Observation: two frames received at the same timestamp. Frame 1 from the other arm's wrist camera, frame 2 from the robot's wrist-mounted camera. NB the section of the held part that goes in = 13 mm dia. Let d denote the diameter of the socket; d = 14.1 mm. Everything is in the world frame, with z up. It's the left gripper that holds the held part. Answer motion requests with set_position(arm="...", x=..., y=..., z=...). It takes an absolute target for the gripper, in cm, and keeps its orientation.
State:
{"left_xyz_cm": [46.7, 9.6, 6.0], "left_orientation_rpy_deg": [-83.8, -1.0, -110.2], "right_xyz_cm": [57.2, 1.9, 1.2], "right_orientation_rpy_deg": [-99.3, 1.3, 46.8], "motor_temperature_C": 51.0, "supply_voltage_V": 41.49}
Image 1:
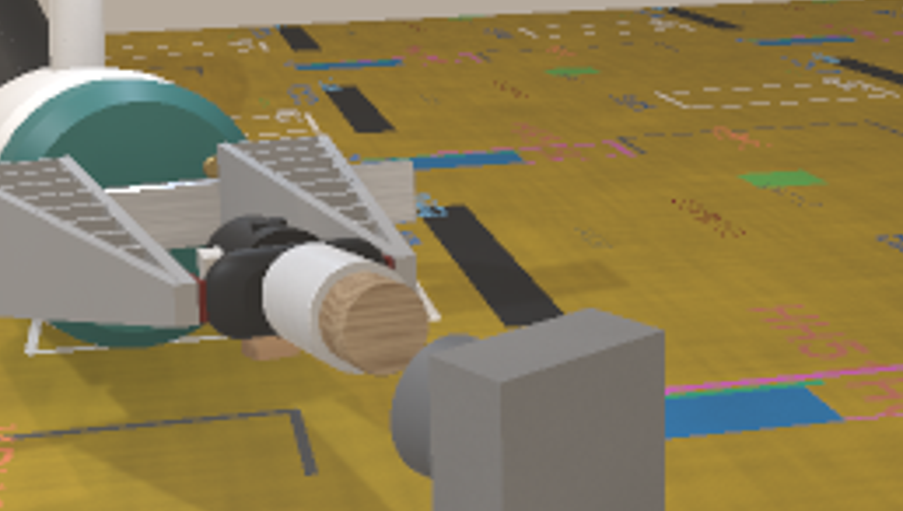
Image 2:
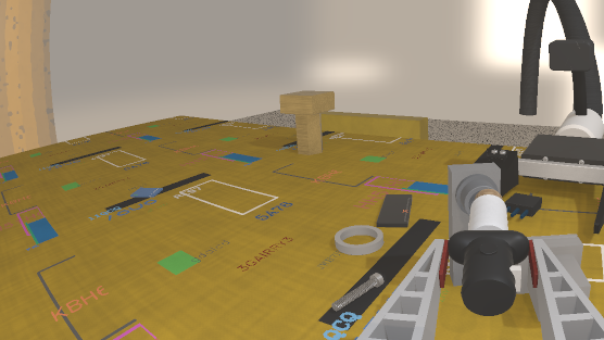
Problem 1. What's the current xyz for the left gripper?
[46.7, 9.6, 6.0]
